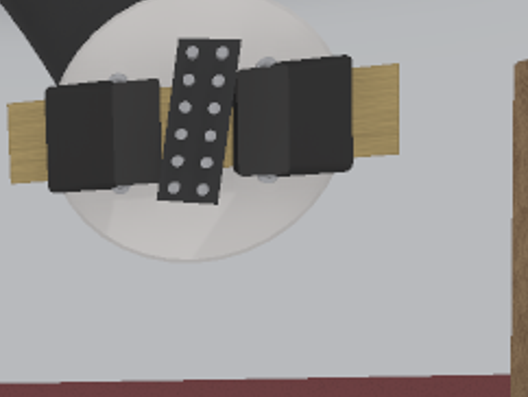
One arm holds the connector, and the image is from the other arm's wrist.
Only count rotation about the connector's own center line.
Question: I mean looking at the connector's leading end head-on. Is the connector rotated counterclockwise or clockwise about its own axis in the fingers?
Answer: clockwise
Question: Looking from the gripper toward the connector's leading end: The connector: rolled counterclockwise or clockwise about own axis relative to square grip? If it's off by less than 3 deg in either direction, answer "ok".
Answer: counterclockwise
